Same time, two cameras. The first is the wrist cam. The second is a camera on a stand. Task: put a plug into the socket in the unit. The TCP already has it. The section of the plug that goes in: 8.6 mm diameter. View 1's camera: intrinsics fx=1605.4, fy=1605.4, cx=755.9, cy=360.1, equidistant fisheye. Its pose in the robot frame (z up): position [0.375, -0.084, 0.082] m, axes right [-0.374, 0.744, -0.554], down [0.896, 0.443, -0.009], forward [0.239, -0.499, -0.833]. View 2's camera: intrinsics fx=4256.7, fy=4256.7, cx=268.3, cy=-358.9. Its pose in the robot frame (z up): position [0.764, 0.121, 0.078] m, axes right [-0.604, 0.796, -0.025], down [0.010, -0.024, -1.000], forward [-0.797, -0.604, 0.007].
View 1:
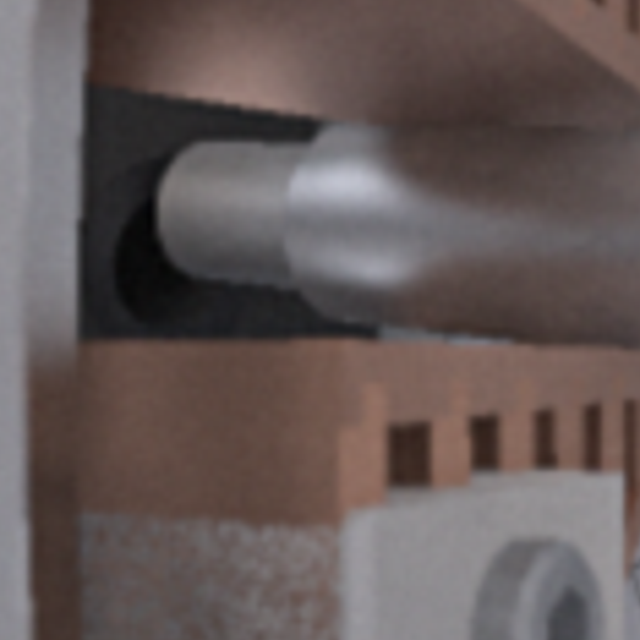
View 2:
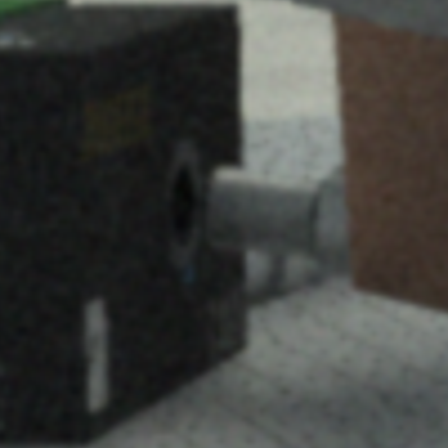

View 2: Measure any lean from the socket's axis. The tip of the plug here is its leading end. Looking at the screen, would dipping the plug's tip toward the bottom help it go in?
Yes

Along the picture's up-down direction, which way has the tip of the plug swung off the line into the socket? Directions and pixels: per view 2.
Upward

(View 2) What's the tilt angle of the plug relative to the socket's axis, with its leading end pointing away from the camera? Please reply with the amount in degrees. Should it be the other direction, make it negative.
1

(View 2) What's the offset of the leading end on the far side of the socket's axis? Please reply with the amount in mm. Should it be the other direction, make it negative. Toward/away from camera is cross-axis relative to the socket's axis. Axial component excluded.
4

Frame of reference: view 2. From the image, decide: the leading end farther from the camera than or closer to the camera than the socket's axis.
farther

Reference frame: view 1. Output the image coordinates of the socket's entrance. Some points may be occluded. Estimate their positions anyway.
(170, 263)

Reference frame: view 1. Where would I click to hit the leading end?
(195, 208)

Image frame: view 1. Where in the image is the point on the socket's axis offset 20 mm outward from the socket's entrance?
(377, 275)

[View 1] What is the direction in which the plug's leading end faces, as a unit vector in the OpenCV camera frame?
[-0.88, -0.11, 0.46]

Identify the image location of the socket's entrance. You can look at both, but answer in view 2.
(183, 204)

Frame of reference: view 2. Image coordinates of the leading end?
(207, 205)

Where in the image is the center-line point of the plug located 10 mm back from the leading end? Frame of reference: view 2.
(295, 216)

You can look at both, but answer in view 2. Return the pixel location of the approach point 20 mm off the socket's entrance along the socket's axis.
(364, 206)

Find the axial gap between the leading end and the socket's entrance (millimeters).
2 mm

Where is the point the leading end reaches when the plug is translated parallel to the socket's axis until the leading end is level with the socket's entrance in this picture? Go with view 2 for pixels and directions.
(193, 205)

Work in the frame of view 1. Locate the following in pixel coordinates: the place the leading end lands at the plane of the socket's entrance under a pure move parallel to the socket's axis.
(180, 208)

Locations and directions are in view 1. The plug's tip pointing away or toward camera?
toward

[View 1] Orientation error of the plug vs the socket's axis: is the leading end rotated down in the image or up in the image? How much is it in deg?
up, 2°

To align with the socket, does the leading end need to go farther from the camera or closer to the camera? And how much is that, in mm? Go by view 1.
closer, 1 mm
